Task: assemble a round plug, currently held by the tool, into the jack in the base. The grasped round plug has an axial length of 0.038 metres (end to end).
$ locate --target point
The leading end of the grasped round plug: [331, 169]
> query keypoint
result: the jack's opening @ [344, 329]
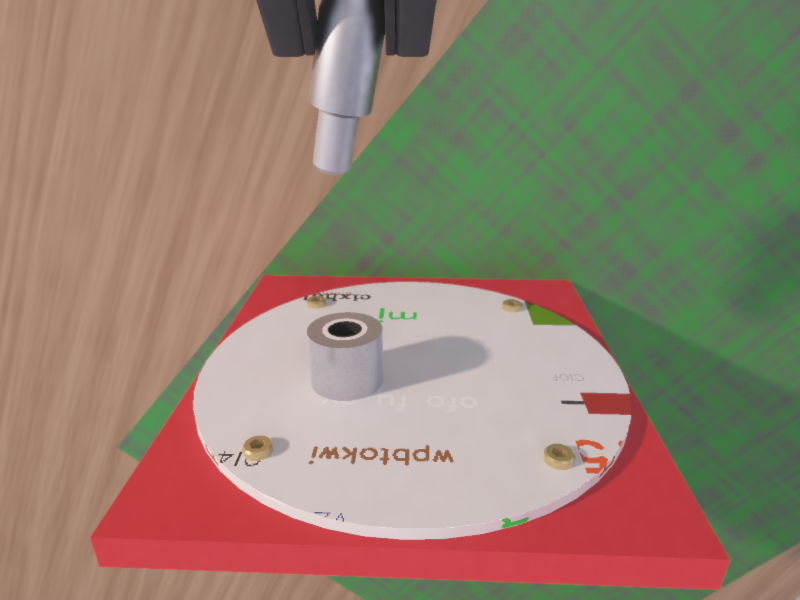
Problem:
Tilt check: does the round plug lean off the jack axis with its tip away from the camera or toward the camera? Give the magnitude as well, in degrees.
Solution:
away, 9°
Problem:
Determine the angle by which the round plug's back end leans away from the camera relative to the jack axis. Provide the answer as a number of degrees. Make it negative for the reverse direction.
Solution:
-9
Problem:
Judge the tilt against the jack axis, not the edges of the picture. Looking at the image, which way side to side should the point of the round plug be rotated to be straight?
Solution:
Right
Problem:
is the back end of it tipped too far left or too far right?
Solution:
right
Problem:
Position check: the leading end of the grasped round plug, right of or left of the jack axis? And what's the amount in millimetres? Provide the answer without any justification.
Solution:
left, 1 mm
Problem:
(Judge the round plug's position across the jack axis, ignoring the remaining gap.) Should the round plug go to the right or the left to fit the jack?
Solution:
It should go to the right.
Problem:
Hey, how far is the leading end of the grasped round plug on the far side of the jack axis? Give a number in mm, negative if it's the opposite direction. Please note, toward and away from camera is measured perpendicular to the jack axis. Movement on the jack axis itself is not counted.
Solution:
0
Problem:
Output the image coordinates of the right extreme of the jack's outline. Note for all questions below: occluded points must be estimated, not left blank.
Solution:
[362, 328]
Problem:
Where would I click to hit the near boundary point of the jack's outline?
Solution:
[345, 337]
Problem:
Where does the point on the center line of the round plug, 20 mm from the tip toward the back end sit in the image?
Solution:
[344, 75]
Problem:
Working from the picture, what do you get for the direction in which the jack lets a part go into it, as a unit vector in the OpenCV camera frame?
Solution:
[0.00, 0.90, 0.43]
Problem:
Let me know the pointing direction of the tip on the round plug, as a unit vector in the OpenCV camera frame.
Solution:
[-0.20, 0.82, 0.53]
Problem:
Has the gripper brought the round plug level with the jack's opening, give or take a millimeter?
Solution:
no
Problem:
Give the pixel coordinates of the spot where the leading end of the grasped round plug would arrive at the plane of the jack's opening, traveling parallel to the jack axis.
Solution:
[339, 329]
